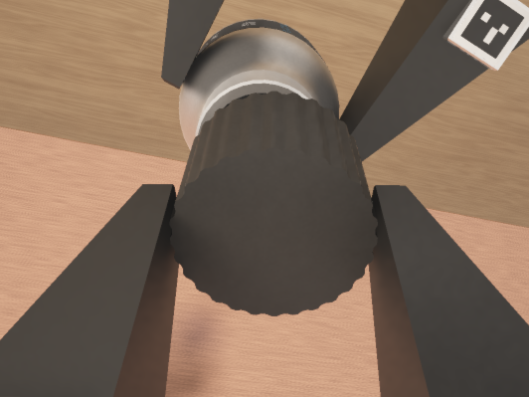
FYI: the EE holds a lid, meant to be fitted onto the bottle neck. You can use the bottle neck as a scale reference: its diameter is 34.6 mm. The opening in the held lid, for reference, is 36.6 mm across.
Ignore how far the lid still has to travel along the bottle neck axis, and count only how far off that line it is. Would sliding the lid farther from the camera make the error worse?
Yes
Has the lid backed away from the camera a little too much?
Yes
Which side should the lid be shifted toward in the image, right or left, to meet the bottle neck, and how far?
Left, 3 mm
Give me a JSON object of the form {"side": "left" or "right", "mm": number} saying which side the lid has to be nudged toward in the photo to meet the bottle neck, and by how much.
{"side": "left", "mm": 3}
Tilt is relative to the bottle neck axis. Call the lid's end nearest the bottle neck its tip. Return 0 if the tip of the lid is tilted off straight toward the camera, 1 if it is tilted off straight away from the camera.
0
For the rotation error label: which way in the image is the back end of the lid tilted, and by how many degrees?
Left, 3°
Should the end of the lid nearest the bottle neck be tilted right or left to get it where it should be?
left
